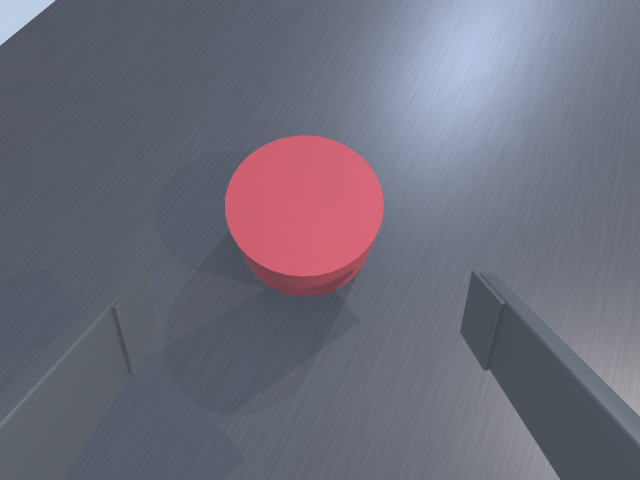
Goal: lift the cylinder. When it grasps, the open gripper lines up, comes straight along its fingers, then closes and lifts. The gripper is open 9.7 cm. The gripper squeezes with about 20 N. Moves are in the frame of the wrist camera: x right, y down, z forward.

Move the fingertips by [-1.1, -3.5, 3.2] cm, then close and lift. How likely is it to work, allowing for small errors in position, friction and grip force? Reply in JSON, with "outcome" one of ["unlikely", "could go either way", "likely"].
{"outcome": "likely"}

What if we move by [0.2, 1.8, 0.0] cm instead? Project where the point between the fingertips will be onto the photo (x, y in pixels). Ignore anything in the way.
[318, 361]

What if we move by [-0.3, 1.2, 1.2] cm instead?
[304, 331]

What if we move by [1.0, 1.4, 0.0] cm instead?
[343, 349]
